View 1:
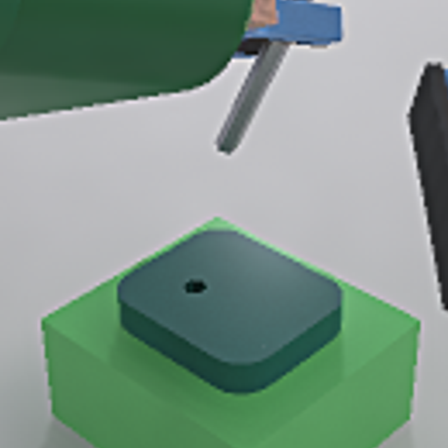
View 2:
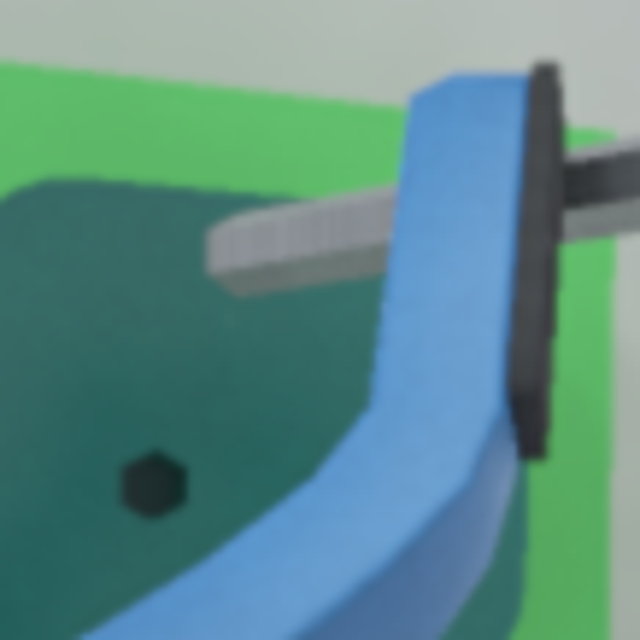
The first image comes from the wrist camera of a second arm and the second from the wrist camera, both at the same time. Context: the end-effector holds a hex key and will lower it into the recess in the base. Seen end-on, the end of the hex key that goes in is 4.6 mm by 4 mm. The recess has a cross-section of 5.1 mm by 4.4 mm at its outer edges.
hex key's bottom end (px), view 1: [225, 146]
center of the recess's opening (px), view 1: [195, 286]
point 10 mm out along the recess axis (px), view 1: [193, 247]
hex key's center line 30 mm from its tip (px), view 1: [276, 45]
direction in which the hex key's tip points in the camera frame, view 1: [-0.22, 0.63, 0.75]
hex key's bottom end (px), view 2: [234, 256]
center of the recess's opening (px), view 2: [154, 485]
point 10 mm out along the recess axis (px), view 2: [181, 476]
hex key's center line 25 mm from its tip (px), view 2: [571, 195]
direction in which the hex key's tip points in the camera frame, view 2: [-0.79, 0.14, 0.60]
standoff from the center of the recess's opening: 28.5 mm
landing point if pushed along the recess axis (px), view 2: [148, 324]
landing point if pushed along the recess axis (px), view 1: [227, 261]

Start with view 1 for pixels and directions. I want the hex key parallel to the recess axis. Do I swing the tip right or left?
right

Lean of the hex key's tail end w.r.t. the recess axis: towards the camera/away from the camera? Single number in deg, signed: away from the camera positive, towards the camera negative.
-20

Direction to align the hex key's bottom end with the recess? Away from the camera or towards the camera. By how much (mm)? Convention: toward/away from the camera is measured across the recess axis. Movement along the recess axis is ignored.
towards, 8.5 mm

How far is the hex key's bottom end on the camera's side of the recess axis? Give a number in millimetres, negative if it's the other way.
-8.5
